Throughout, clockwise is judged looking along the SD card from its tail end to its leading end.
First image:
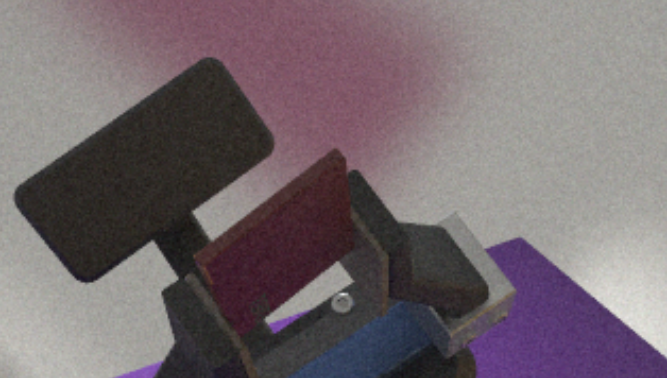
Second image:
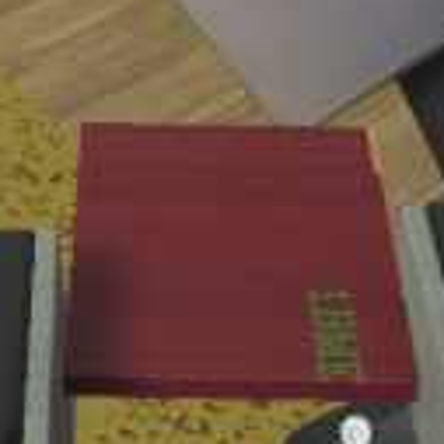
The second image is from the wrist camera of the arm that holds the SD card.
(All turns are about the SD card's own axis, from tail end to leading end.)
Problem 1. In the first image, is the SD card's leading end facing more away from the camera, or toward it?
Toward
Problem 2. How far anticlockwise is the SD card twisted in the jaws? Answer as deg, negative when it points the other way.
-5
